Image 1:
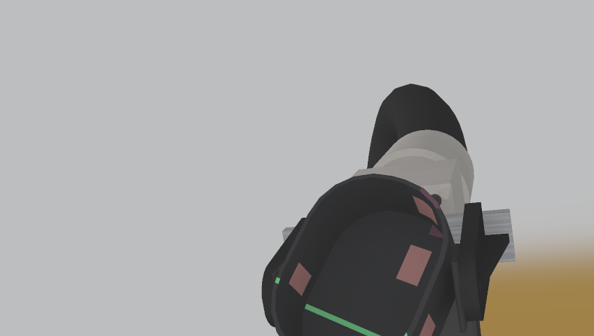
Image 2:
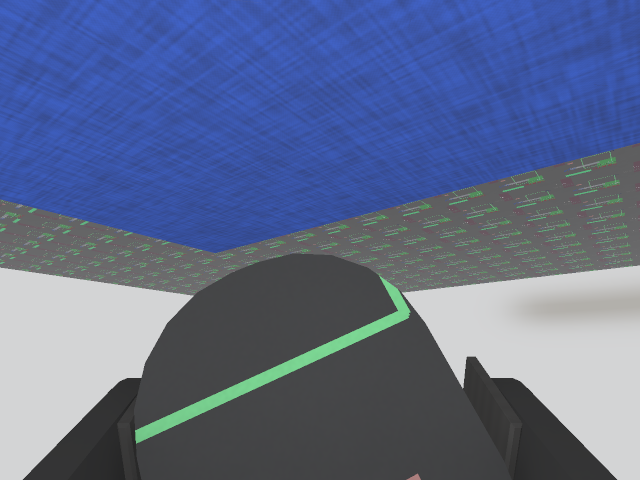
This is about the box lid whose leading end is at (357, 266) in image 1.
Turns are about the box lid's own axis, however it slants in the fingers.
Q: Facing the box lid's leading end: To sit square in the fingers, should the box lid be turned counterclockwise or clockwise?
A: counterclockwise
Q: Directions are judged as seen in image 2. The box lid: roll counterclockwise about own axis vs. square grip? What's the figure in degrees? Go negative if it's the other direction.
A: 24
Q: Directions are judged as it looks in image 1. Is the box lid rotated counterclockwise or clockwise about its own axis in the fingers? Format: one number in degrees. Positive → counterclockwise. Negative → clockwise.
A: -24
